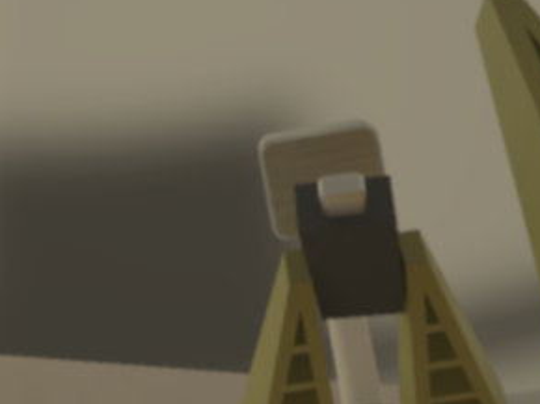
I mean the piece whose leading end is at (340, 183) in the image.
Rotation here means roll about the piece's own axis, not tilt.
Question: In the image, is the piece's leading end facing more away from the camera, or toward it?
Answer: toward
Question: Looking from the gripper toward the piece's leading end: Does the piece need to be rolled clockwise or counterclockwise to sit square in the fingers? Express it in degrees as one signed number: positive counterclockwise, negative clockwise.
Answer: -6
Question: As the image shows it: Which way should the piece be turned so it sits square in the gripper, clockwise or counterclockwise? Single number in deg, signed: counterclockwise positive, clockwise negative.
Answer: 6
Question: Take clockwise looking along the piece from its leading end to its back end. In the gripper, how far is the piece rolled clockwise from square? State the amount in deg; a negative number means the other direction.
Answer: 6
